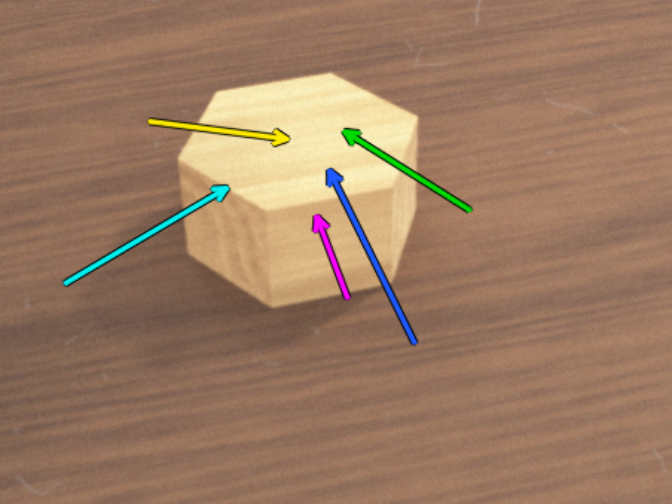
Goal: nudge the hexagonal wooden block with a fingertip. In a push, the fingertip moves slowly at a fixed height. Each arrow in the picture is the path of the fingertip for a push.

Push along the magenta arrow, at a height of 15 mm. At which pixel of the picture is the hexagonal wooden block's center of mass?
[302, 185]

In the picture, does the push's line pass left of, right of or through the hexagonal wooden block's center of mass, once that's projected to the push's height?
Through it

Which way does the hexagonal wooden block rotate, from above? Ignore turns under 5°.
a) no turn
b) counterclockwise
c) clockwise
a
